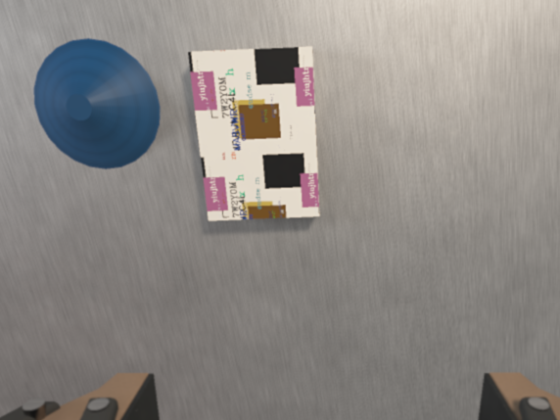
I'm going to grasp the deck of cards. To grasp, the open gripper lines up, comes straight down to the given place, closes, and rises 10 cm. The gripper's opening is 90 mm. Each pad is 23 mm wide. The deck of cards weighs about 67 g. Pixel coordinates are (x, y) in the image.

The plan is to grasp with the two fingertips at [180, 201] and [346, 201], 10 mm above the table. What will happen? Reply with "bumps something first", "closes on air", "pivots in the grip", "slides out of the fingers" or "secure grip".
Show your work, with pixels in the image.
Way in: clear.
The fingers overlap it by 6 mm from their tips.
Width at the pads: 60 mm
Once gripped, the pads press on it head-on.
Weight: about 67 g
Center of mass: [259, 137], 34 mm horizontally from the middle of where it's gripped
The pads can hold that.
Answer: secure grip
